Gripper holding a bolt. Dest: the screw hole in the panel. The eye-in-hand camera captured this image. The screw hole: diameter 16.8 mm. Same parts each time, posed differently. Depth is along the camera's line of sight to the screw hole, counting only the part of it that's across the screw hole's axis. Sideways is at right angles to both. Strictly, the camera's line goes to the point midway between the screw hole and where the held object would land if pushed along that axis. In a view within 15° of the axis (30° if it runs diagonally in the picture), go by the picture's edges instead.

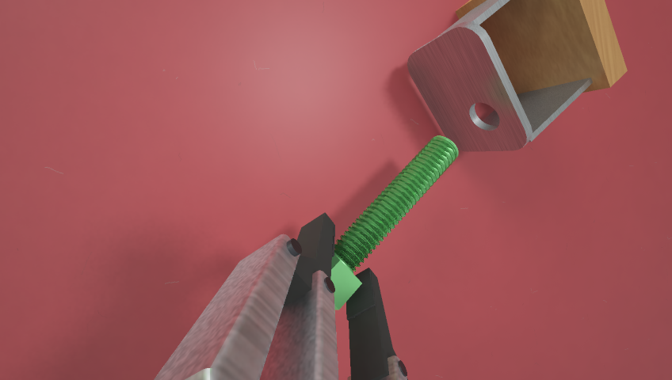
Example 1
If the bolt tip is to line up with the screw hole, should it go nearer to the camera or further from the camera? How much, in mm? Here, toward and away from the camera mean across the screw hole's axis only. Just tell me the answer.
nearer, 3.0 mm
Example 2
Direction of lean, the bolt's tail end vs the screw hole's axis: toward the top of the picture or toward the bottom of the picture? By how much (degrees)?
down, 5°
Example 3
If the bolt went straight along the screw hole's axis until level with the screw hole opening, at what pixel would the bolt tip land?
x=478, y=117
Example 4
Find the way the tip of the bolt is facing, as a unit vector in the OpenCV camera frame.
[0.69, -0.69, 0.24]

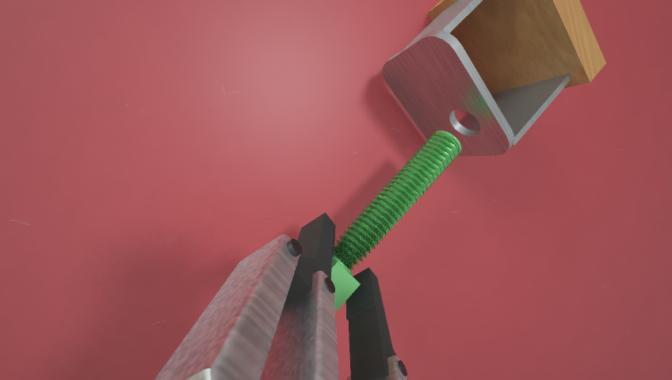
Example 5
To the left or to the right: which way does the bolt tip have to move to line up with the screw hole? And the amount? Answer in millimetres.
left, 0.3 mm
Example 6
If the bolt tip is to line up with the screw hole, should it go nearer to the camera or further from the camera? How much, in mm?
nearer, 0.2 mm
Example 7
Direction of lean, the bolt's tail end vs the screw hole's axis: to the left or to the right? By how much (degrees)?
0°
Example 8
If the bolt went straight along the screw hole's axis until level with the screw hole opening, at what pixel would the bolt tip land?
x=464, y=123
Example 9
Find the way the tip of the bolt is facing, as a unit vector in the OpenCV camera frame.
[0.68, -0.71, 0.17]

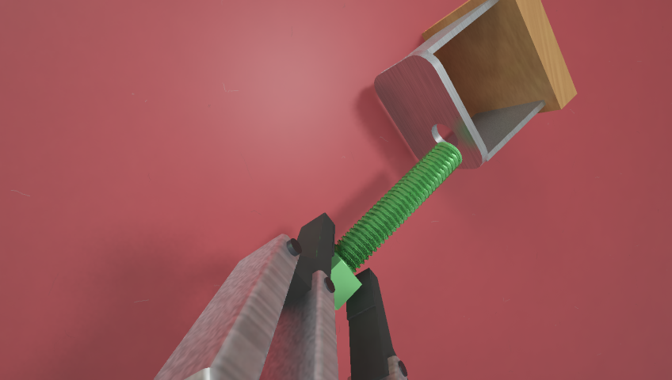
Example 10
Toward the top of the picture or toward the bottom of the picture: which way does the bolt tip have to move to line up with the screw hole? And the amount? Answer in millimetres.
up, 7.8 mm
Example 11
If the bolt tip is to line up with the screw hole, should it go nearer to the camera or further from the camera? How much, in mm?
further, 4.5 mm
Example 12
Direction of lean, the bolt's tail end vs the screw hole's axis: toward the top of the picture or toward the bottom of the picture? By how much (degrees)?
down, 2°
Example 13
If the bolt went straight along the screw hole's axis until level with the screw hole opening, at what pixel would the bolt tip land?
x=459, y=144
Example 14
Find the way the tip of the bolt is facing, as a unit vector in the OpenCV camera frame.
[0.72, -0.65, 0.26]

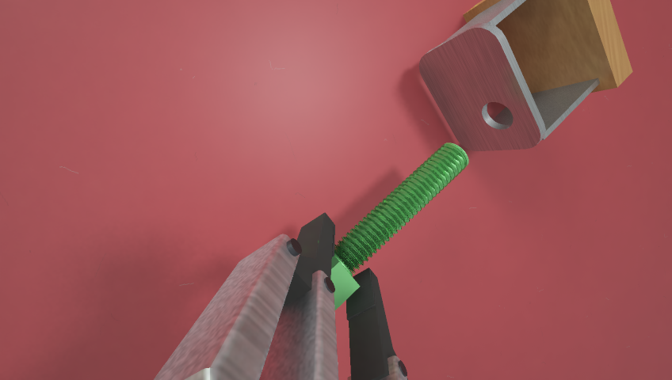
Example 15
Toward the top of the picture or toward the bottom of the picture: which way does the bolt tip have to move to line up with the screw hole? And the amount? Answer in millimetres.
0.0 mm
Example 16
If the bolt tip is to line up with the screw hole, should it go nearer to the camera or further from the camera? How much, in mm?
0.0 mm
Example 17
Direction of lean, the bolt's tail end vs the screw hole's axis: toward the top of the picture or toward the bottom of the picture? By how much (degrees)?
0°
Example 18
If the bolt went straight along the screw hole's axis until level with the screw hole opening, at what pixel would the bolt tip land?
x=496, y=116
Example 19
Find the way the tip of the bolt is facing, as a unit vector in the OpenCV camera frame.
[0.74, -0.64, 0.20]
